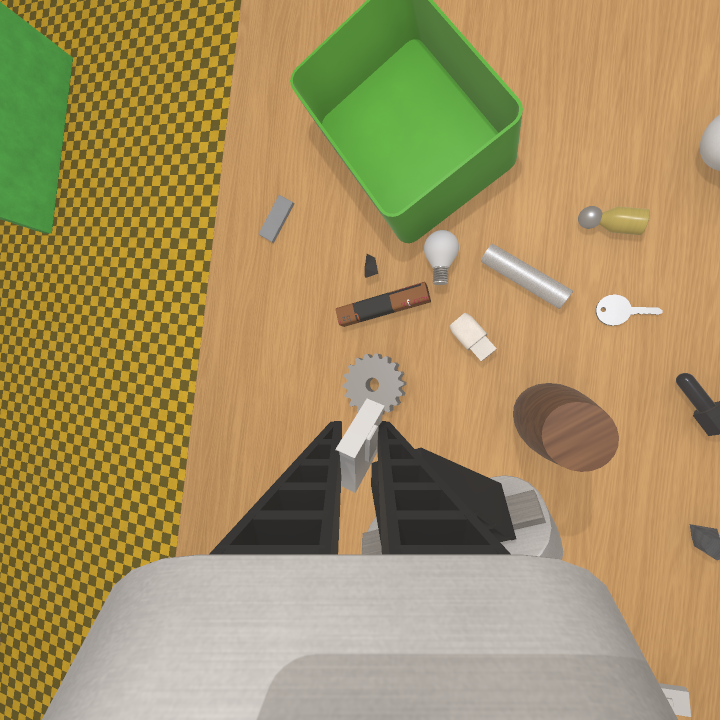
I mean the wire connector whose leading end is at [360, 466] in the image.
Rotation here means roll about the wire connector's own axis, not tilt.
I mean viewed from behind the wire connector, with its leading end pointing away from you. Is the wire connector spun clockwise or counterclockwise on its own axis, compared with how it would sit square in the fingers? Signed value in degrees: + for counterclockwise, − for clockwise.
-27.1
